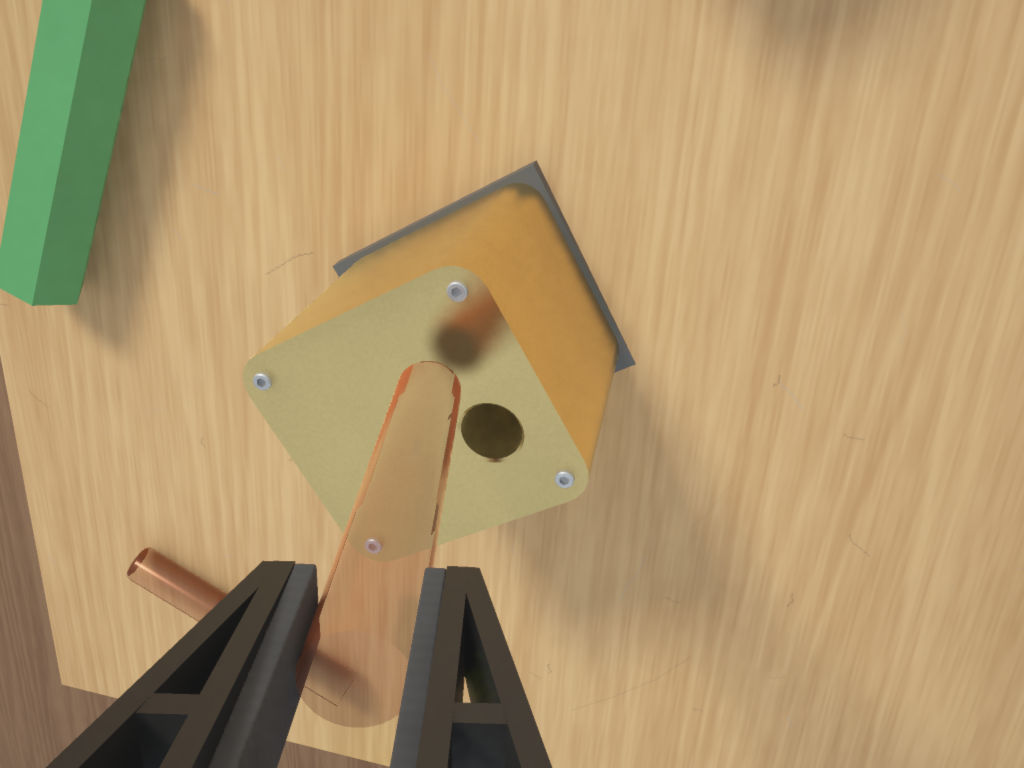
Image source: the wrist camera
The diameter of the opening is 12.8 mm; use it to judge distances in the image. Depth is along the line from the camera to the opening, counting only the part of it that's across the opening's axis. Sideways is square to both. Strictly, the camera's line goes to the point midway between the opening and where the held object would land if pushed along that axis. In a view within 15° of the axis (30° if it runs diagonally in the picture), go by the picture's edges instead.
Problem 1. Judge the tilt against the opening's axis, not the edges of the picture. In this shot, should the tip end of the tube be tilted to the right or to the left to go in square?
It should be tilted to the right.
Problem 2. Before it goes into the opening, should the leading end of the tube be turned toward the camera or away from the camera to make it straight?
toward
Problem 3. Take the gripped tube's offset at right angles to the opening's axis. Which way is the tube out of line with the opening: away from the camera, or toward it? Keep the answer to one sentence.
It is out of line toward the camera.
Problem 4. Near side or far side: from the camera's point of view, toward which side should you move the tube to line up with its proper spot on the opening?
Far side
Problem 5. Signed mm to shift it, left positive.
-14.6 mm
